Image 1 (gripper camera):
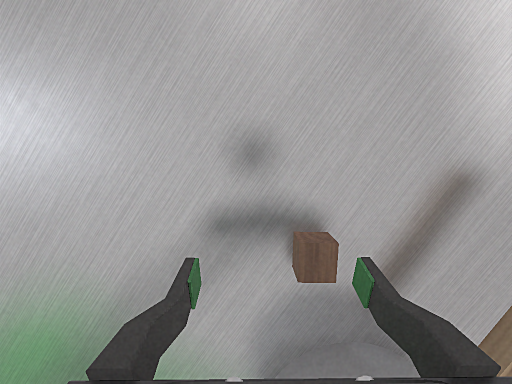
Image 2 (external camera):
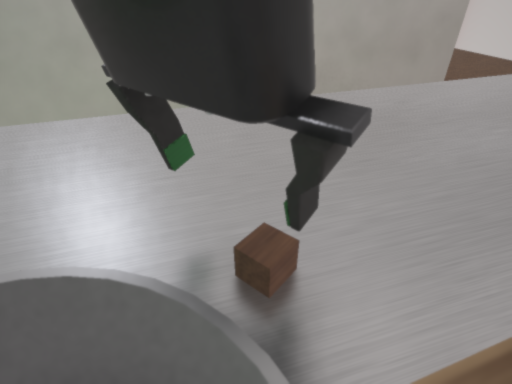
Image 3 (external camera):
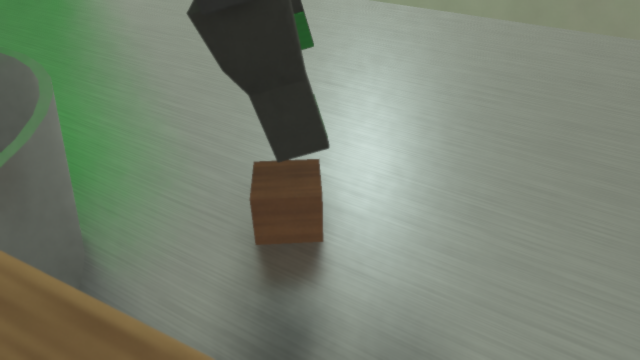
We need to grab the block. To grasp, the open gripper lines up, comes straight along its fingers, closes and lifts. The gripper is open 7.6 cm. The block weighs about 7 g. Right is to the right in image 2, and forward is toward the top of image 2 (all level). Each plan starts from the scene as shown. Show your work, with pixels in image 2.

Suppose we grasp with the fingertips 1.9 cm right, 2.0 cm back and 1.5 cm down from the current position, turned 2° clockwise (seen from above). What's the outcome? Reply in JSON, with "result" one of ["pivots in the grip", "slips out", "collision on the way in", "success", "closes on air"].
Open fingertips: (217, 203) and (341, 271)
Their height above the table: 2.7 cm
Way in: clear.
Between the pads: nothing. They close 0.4 cm short of it.
Answer: {"result": "closes on air"}

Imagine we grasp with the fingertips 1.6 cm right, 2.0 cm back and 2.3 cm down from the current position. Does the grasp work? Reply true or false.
Open fingertips: (212, 215) and (334, 281)
Their height above the table: 1.9 cm
Way in: clear.
The fingers overlap it by 0.4 cm from their tips.
Width at the pads: 2.2 cm
Once gripped, the pads press on it head-on.
Weight: about 7 g
Center of mass: (266, 258)
The pads can hold that.
Answer: true

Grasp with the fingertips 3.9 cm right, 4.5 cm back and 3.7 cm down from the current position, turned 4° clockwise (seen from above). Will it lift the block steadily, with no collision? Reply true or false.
Open fingertips: (256, 263) and (398, 360)
Their height above the table: 0.5 cm
Way in: a finger hits the pan at (471, 356).
Answer: false

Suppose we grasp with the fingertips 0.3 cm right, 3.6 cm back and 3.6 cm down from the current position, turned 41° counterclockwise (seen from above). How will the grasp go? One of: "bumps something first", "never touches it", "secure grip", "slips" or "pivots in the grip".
Open fingertips: (160, 291) and (316, 284)
Their height above the table: 0.6 cm
Way in: clear.
The fingers overlap it by 1.5 cm from their tips.
They meet a corner or a slope.
That's too steep for friction to hold.
Answer: slips
